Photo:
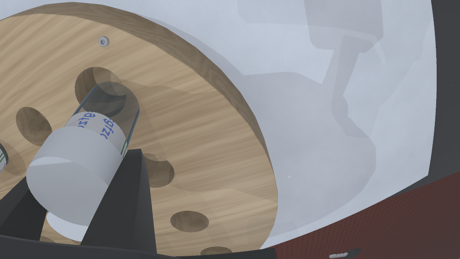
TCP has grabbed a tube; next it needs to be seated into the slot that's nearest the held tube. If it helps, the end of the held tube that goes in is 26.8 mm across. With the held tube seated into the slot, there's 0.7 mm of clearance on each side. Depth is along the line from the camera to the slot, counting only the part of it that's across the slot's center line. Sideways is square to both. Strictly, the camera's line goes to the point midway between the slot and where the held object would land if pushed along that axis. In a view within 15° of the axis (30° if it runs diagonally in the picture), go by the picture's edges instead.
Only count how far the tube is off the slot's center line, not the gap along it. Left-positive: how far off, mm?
-9.2 mm
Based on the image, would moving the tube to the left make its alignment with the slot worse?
No
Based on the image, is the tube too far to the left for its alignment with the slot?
No
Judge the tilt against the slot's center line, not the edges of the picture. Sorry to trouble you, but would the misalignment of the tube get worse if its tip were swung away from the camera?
Yes
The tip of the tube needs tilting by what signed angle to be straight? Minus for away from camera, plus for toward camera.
+2°
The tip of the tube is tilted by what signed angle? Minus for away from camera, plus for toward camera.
-2°
